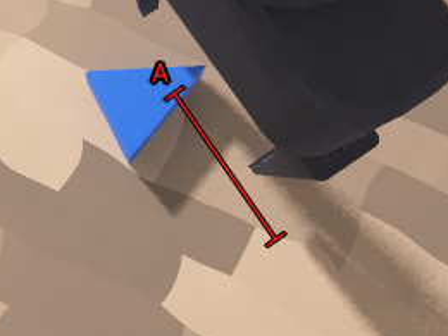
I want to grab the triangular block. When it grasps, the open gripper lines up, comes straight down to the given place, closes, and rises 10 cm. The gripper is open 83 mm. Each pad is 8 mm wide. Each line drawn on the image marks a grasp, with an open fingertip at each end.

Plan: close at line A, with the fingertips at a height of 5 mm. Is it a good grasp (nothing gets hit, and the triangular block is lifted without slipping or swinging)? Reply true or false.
false
